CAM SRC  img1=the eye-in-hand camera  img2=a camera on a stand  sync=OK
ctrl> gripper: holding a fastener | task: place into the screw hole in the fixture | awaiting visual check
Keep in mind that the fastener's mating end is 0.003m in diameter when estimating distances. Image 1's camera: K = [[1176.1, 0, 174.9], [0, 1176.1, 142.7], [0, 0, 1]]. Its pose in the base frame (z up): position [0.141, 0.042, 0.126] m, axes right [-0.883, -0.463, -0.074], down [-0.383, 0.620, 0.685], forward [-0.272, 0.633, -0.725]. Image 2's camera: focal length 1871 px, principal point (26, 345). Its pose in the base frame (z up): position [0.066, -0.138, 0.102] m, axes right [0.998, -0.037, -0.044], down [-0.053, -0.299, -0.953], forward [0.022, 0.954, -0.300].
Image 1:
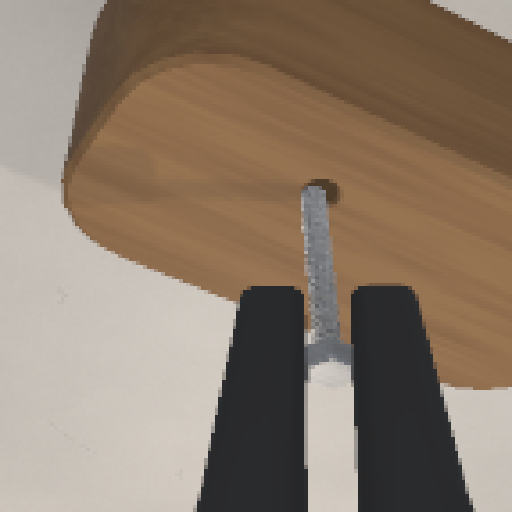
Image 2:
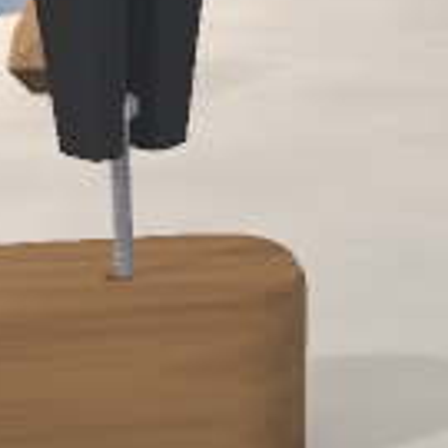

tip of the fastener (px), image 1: (313, 194)
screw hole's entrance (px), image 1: (321, 193)
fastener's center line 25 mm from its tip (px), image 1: (329, 363)
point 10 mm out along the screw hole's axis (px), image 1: (322, 258)
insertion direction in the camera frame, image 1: [0.07, -0.68, 0.73]
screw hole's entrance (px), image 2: (119, 276)
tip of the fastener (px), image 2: (124, 273)
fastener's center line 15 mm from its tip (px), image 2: (120, 175)
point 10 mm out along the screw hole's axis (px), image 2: (117, 209)
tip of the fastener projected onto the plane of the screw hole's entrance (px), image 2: (124, 275)
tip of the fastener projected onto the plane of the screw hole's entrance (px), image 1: (312, 193)
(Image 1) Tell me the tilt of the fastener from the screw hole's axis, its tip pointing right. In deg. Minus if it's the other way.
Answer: -3
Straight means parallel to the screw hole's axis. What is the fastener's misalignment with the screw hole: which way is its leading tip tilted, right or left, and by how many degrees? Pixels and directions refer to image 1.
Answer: Left, 3 degrees
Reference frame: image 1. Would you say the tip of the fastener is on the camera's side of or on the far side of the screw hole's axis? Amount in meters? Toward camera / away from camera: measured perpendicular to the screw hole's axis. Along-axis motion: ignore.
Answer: 0.000 m
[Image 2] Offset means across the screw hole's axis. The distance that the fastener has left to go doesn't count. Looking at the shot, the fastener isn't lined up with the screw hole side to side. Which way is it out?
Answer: Right
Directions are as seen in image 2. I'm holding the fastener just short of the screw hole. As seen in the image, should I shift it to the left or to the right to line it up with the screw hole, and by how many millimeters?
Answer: To the left, 1 mm
